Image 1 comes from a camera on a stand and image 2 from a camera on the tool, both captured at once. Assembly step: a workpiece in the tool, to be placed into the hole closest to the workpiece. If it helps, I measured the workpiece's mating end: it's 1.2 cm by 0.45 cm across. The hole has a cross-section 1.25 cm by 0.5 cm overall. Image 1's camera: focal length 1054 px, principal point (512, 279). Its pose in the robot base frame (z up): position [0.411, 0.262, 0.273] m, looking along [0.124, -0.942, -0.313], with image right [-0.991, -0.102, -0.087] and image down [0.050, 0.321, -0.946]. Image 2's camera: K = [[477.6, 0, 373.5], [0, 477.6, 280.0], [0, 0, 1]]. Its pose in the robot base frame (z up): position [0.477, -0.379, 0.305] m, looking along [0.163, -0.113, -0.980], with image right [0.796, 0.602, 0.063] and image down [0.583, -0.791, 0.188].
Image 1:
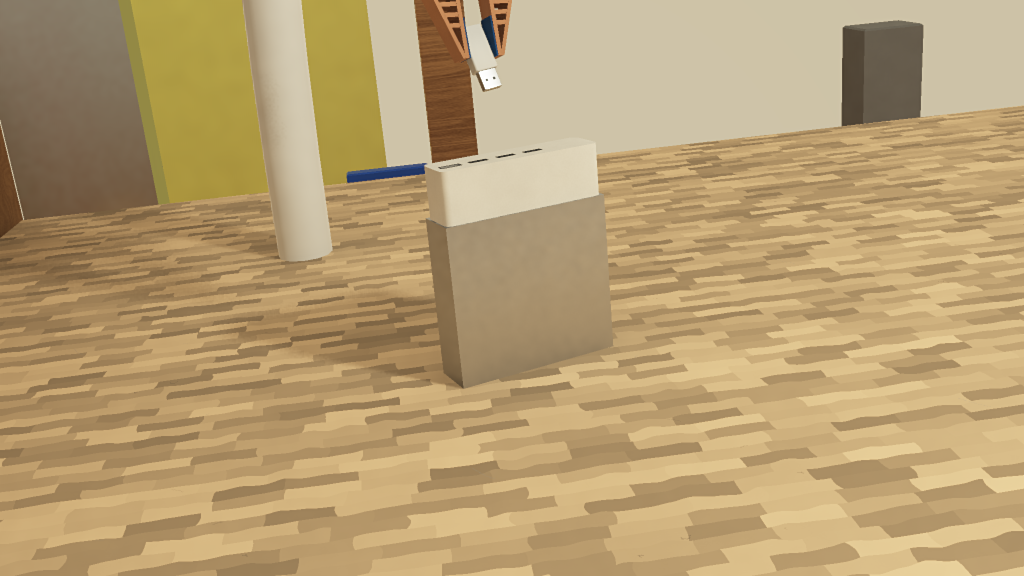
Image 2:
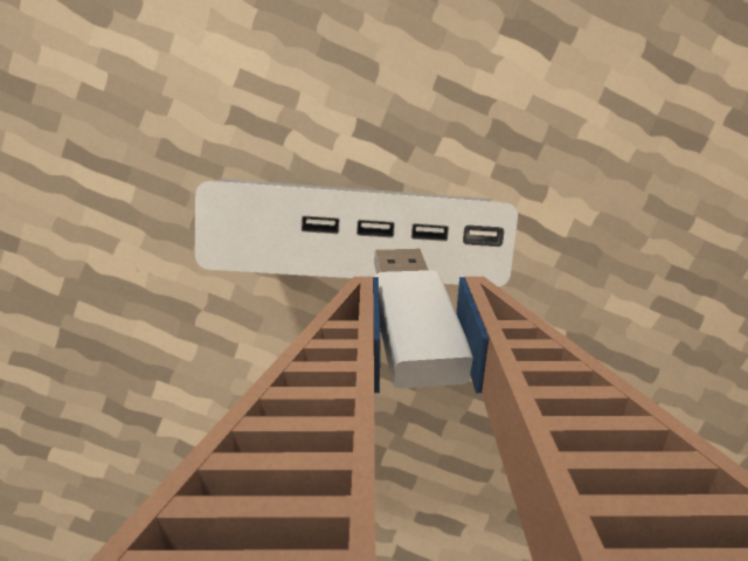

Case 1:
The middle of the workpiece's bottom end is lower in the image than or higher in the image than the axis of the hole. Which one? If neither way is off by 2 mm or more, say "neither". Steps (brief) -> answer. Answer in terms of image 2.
Tip at (396, 255), hole at (375, 228)
Gap along the axis ≈ 41.9 mm
Pushed straight in, it lands at (383, 239)
Its miss has a component of 10.7 px toward the bottom of the picture
Scale that way ≈ 2.9 px/mm
Offset = 10.7 / 2.9 = 3.7 mm
Answer: lower

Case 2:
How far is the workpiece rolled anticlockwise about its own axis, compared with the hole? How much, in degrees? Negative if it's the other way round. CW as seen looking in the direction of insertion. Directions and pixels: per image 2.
+4

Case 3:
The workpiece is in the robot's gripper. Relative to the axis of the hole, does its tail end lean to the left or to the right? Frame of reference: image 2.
right

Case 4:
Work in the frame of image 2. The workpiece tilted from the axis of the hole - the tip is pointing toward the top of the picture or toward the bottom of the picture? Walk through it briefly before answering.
Tip at (396, 255)
30 mm back along its center line: (421, 335)
If it were straight, that would be at (413, 276)
The difference has a component of 62.7 px toward the bottom of the picture
At about 4.75 px/mm, that's 62.7 / 4.75 = 13.2 mm
Its tail end leans asin(13.2 / 30) = 26° that way, so its tip points toward the top of the picture
Answer: up

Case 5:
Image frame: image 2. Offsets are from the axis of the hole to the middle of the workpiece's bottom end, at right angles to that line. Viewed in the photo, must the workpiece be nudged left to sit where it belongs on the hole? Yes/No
Yes

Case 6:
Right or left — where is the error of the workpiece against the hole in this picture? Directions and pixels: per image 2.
Right
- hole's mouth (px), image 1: (505, 155)
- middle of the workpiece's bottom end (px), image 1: (492, 88)
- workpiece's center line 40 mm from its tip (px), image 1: (468, 29)
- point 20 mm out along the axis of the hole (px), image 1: (502, 124)
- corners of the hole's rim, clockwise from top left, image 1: (494, 157), (512, 153), (516, 154), (498, 158)
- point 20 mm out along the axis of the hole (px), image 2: (380, 234)
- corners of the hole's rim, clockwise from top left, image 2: (358, 220), (394, 222), (393, 237), (357, 234)
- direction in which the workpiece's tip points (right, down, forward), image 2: [-0.14, -0.60, 0.79]
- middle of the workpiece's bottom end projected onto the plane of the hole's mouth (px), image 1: (498, 155)

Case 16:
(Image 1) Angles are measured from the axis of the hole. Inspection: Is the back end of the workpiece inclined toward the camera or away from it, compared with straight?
The back end is inclined 21° away from the camera.

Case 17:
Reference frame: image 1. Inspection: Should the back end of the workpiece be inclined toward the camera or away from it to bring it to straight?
The back end should be inclined 21° toward the camera.
